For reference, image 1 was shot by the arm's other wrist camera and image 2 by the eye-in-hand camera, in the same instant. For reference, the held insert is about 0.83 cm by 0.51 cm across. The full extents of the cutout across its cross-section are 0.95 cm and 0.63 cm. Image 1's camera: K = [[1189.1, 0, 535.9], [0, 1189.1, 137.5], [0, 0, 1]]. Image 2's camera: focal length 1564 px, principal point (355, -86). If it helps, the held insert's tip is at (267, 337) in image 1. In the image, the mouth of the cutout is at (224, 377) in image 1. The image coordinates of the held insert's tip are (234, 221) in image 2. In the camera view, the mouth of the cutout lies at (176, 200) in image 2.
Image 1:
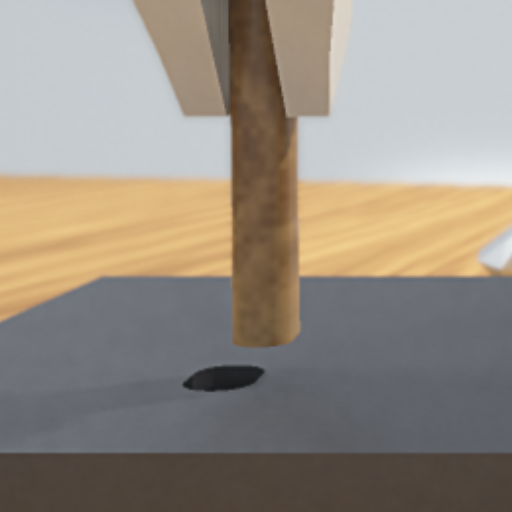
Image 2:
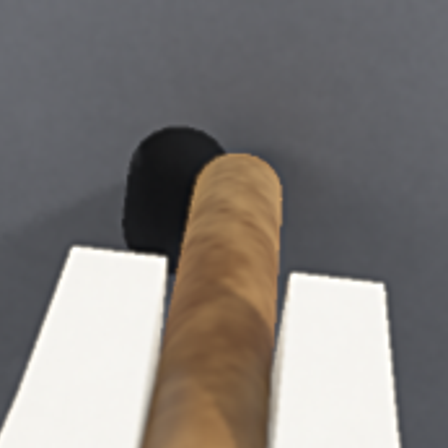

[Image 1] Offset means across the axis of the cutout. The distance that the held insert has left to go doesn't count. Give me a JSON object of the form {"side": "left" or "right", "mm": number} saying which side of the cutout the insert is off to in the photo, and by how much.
{"side": "right", "mm": 4}
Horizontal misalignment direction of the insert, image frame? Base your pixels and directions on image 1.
right
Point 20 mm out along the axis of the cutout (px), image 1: (221, 151)
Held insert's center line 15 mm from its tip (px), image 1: (265, 168)
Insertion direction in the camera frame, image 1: [0.00, 1.00, 0.05]
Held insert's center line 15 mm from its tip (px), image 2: (220, 332)
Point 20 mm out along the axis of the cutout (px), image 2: (141, 347)
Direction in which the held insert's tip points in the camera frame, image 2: [-0.03, -0.17, 0.98]
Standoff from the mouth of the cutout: 3 mm
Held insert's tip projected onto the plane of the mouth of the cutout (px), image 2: (237, 200)
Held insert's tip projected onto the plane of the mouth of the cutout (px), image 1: (267, 376)
